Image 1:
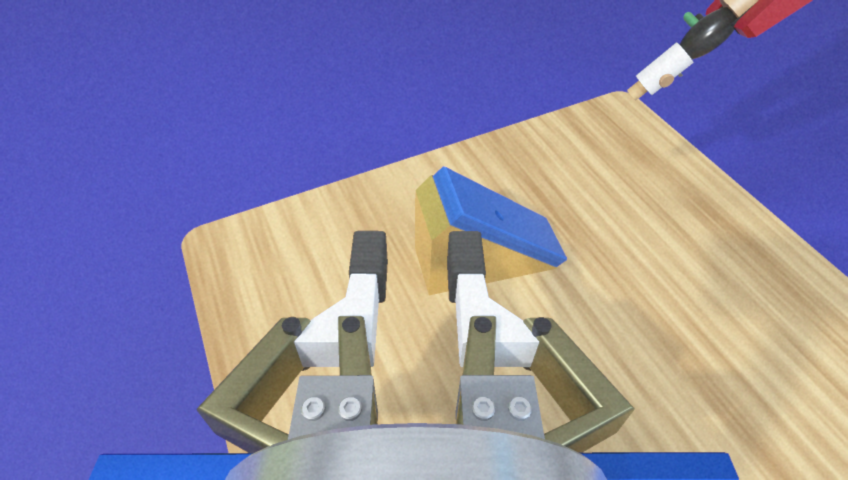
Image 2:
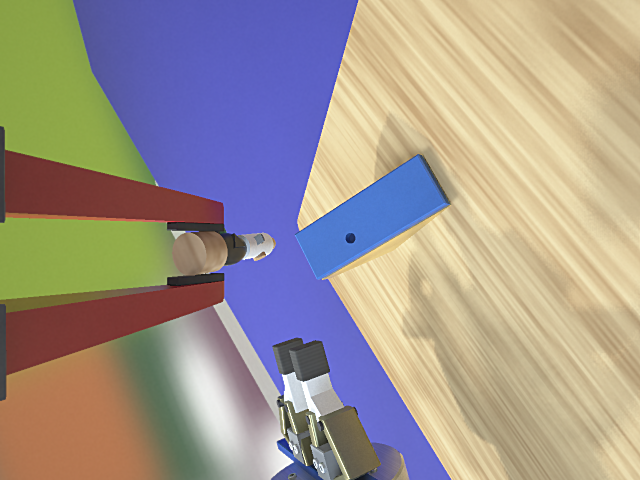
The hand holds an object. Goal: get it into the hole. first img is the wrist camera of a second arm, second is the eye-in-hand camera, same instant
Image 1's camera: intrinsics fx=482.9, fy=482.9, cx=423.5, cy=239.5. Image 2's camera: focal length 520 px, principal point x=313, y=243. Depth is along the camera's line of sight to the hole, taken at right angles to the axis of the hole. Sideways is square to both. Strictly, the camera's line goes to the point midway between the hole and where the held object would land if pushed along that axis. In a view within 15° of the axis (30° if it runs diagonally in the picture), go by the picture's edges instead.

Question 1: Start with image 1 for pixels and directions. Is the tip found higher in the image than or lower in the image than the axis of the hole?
Higher
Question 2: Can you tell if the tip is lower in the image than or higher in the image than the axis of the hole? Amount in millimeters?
Higher, 3.4 mm
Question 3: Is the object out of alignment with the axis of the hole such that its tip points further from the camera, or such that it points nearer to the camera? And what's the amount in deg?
Further, 1.6°
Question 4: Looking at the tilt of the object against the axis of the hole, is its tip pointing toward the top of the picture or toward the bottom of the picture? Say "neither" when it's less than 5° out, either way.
neither
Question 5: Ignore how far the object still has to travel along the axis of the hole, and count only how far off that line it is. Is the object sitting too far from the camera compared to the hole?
No
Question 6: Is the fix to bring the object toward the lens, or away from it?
Away from the lens, 1.4 mm.
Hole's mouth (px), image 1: x=499, y=215
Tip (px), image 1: x=631, y=95
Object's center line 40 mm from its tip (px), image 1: x=744, y=5
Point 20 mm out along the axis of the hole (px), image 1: x=535, y=186
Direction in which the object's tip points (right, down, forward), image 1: [-0.65, 0.55, 0.53]
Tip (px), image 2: x=270, y=243
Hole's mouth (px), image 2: x=350, y=238
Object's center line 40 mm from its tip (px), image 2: x=203, y=252
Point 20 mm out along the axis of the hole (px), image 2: x=333, y=239
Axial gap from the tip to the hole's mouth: 67.9 mm
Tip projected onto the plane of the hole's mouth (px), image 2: x=343, y=238
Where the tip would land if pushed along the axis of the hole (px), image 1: x=493, y=210
